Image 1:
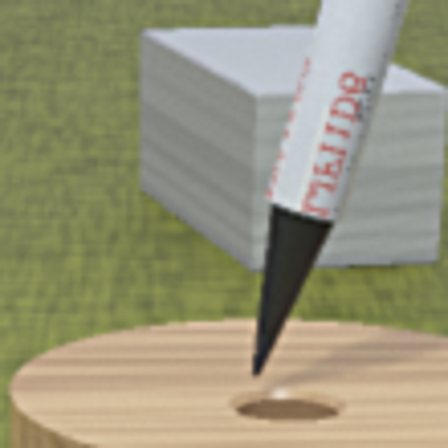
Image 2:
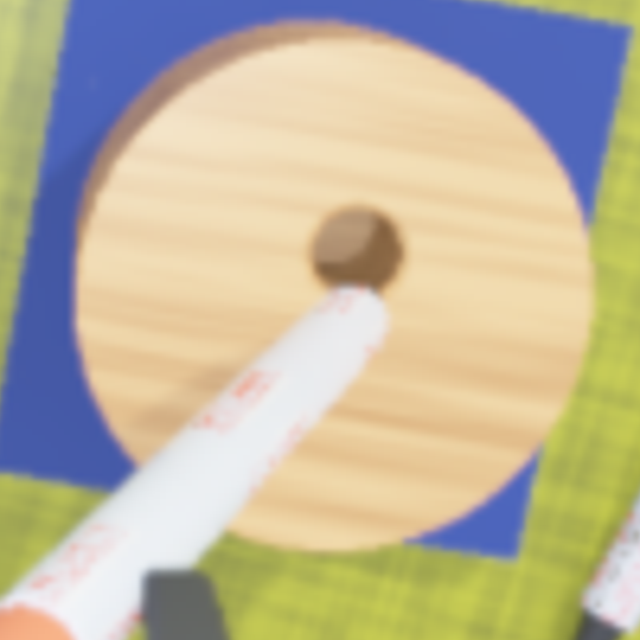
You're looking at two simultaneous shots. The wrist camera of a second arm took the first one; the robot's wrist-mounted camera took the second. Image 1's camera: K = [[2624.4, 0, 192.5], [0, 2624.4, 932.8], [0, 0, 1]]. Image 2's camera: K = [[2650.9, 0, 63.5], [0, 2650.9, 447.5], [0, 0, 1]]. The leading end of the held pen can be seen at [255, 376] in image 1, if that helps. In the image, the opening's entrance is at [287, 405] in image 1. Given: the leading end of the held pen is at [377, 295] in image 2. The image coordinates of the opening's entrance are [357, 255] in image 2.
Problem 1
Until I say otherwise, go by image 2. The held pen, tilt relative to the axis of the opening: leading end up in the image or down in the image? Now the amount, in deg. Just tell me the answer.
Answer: 1° up
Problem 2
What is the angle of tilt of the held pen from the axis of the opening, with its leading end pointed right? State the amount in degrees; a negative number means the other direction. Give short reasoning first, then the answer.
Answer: Leading end at [377, 295]
50 mm back along its center line: [286, 389]
If it were straight, that would be at [440, 383]
The difference has a component of 151.4 px left
At about 10.97 px/mm, that's 151.4 / 10.97 = 13.8 mm
Its rear end leans asin(13.8 / 50) = 16° that way, so its leading end points right
Answer: 16
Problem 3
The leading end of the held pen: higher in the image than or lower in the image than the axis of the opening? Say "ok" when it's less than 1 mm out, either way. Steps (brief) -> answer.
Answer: Leading end at [377, 295], opening at [357, 255]
Gap along the axis ≈ 1.9 mm
Pushed straight in, it lands at [375, 292]
Its miss has a component of 37.4 px down in the image
Scale that way ≈ 9.03 px/mm
Offset = 37.4 / 9.03 = 4.1 mm
Answer: lower
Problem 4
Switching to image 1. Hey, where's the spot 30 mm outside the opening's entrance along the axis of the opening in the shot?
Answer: [299, 87]
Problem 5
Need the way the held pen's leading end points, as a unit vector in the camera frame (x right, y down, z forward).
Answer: [-0.28, 0.90, 0.35]
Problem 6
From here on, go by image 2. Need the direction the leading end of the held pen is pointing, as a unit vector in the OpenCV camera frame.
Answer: [0.28, -0.23, 0.93]
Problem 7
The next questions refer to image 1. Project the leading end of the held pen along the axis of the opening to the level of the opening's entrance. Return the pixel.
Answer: [254, 395]
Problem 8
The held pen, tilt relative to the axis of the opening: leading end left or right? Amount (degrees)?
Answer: 15° left
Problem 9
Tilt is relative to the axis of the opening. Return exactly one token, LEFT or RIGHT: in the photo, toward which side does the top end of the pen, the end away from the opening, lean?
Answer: RIGHT
